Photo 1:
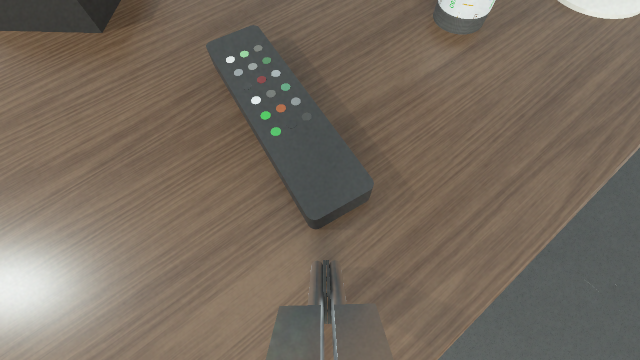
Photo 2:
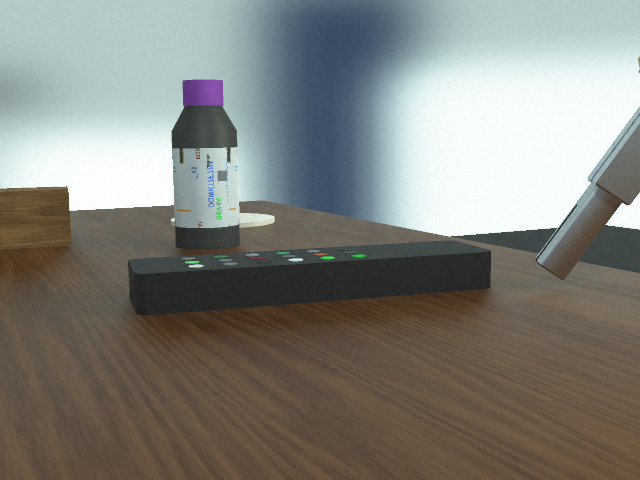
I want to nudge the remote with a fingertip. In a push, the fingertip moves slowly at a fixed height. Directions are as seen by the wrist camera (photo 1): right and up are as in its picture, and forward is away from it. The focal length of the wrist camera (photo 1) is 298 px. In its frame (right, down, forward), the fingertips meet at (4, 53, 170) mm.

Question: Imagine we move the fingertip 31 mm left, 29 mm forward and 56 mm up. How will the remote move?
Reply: It slides along with almost no turn.
